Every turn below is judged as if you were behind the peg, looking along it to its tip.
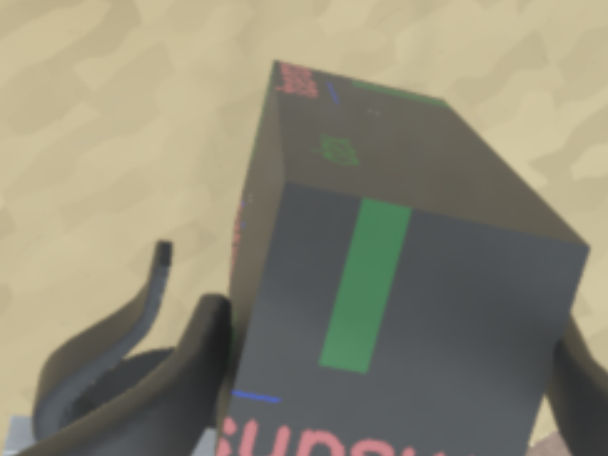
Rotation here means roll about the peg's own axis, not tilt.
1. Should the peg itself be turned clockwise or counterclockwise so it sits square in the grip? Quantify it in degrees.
counterclockwise, 15°
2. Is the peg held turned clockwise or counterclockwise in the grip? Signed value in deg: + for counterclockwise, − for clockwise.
-15
